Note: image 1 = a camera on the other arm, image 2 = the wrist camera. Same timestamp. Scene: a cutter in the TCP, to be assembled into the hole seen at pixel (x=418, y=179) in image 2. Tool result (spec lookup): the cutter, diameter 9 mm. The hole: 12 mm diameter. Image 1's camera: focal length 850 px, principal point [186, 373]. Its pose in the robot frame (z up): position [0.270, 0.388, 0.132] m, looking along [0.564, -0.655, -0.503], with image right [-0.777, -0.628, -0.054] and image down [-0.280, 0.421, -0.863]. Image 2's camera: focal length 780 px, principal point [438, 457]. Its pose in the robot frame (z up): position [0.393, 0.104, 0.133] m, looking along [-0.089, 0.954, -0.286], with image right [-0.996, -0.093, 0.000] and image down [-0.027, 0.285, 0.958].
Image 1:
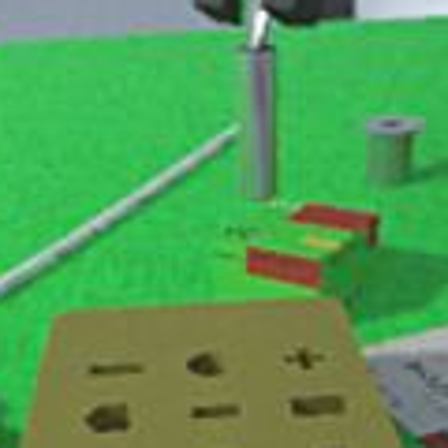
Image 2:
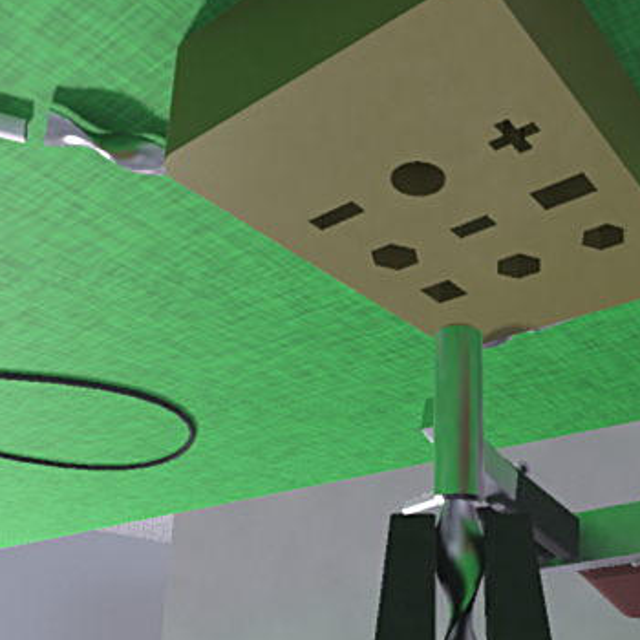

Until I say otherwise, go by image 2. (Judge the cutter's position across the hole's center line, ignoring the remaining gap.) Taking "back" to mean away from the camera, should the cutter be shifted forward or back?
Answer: back
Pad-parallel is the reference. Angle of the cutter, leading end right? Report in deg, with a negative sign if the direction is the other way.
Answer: 0
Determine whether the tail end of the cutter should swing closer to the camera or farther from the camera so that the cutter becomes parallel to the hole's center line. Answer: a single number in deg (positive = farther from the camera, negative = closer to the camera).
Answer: 0
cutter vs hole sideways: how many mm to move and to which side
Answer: 7.9 mm, left
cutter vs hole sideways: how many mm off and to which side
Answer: 7.9 mm, right
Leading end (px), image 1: [258, 196]
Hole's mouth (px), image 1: [211, 364]
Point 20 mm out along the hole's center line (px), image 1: [207, 290]
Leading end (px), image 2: [458, 331]
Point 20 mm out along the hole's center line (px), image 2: [417, 262]
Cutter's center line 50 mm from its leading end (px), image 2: [460, 604]
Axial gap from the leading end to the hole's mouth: 0.0406 m
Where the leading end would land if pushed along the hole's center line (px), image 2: [456, 147]
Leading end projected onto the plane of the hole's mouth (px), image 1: [260, 353]
